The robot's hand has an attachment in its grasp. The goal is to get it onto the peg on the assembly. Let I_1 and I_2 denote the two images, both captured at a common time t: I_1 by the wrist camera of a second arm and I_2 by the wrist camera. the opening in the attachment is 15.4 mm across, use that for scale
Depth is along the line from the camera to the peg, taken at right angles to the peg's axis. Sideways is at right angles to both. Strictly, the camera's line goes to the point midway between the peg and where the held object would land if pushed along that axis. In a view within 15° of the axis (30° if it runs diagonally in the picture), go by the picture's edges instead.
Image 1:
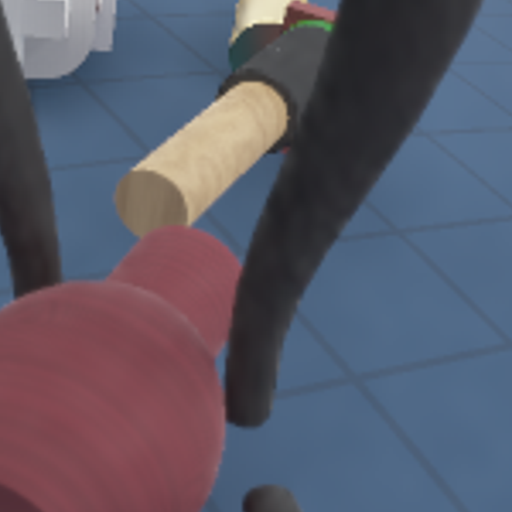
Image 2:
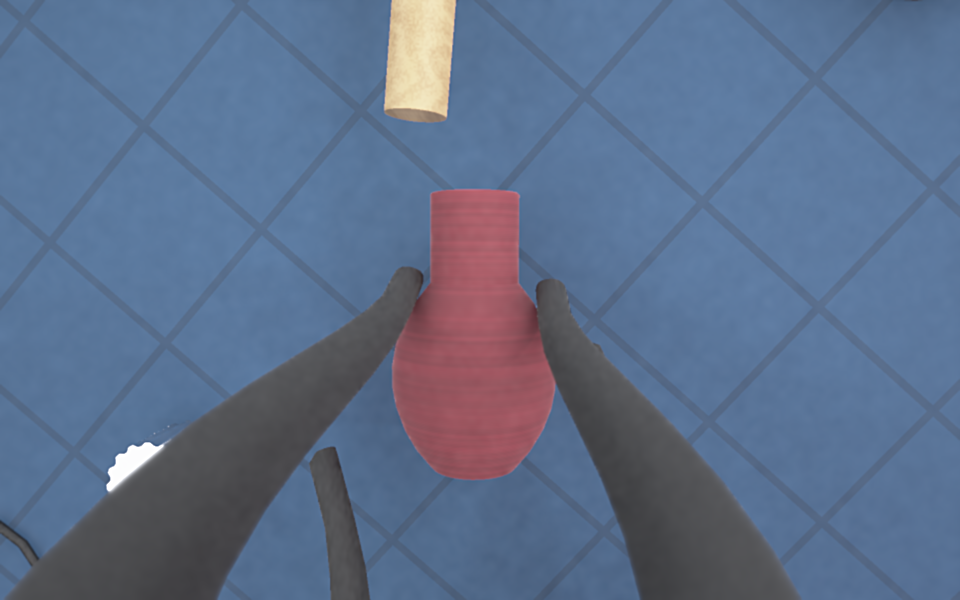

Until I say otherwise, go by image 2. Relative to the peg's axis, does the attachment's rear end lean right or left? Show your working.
Leading end at (474, 193)
50 mm back along its center line: (473, 406)
If it were straight, that would be at (457, 405)
The difference has a component of 16.3 px right
At about 4.19 px/mm, that's 16.3 / 4.19 = 3.9 mm
Its rear end leans asin(3.9 / 50) = 4° that way, so its leading end points left
Final answer: Right
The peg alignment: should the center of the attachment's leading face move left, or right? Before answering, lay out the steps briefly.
Leading end at (474, 193), peg at (415, 115)
Gap along the axis ≈ 16.6 mm
Pushed straight on, it lands at (480, 120)
Its miss has a component of 65.5 px right
Scale that way ≈ 4.38 px/mm
Offset = 65.5 / 4.38 = 15.0 mm
Final answer: Left
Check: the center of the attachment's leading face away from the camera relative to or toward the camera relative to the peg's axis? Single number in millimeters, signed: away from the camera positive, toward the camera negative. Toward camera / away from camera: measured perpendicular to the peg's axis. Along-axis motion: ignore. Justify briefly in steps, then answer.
Image 2: leading end at (474, 193), peg at (415, 115)
Image 1: leading end at (187, 282), peg at (150, 206)
Let g be the gap along the axis, d the offset away from image 2's camera, and s the offset to the right in image 2
s ≈ 15.0 mm
In image 2 it looks 15.9 mm out along the axis: 0.98 g + 0.2 d - 0.01 s = 15.9
In image 1 it looks 3.7 mm out along the axis: 0.6 g + 0.71 d - 0.36 s = 3.7
Solving: g = 16.6 mm, d = -1.2 mm
Final answer: -1.2
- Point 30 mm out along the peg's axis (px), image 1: (64, 284)
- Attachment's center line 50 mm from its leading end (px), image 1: (49, 471)
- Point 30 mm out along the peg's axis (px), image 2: (405, 246)
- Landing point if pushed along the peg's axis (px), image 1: (228, 238)
